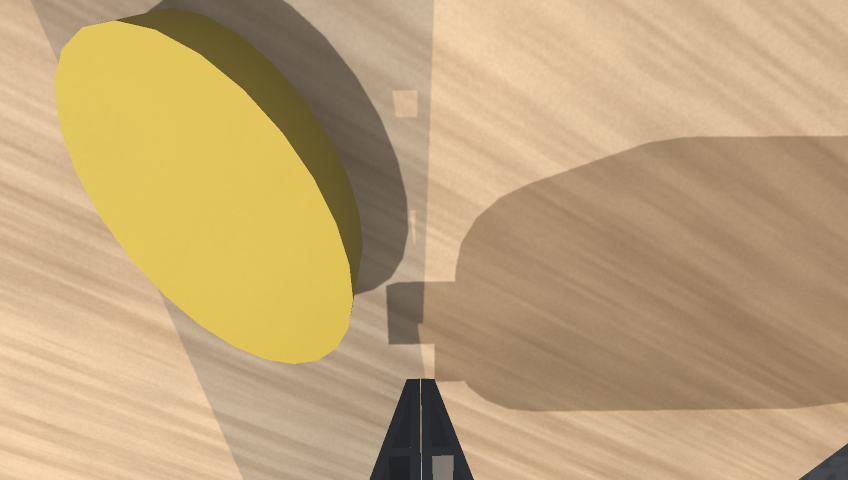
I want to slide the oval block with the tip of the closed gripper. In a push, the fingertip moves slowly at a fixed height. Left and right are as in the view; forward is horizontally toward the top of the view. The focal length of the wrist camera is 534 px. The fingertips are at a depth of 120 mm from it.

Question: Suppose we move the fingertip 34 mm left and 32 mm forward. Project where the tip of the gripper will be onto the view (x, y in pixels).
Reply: (247, 284)

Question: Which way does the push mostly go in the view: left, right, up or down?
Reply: left

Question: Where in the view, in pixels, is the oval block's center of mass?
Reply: (236, 196)

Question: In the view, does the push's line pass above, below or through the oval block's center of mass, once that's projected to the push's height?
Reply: Below it

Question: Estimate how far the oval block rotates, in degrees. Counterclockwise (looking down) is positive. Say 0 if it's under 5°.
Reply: -17
